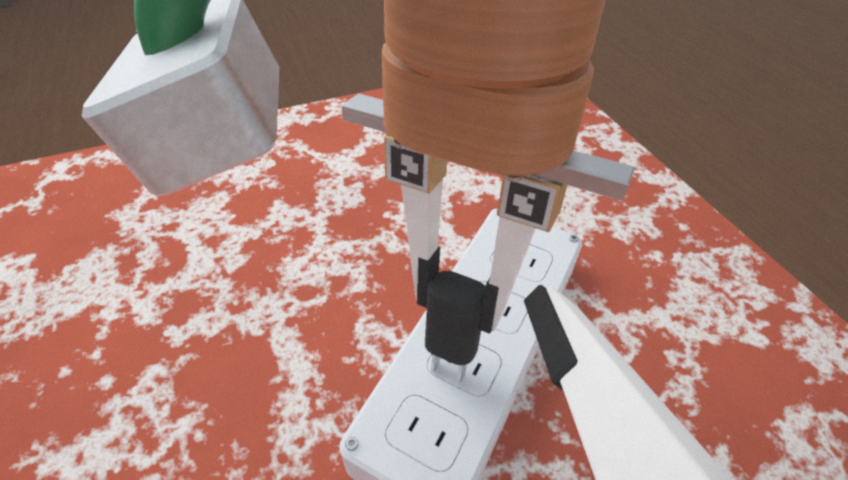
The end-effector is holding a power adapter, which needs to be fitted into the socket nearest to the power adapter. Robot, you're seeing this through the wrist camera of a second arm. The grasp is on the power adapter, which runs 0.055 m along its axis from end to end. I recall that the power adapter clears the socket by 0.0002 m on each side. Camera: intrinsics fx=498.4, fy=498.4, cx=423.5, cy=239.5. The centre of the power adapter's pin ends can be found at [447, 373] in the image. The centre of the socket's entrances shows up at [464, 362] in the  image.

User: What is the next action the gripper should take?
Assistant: Tilt the power adapter's top 8° to the near side, pivoting on its tip. Move the power adapter 6.8 mm right and 6.9 mm to the far side. Then slide it straight in.

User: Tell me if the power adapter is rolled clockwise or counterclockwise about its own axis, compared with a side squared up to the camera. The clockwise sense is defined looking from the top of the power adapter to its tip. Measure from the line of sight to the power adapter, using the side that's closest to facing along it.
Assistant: Clockwise

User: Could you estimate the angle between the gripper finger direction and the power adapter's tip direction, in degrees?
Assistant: 1°

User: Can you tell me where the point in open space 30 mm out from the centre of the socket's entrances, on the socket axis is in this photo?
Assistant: [469, 327]

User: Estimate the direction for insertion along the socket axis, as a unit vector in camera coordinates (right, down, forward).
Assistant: [-0.01, 0.67, 0.74]

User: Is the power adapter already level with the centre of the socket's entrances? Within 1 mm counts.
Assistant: Yes

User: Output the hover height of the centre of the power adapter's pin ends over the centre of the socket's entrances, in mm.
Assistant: 0.7 mm

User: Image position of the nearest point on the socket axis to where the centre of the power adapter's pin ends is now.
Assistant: [464, 362]

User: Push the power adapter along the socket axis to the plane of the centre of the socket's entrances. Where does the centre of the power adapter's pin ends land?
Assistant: [447, 374]
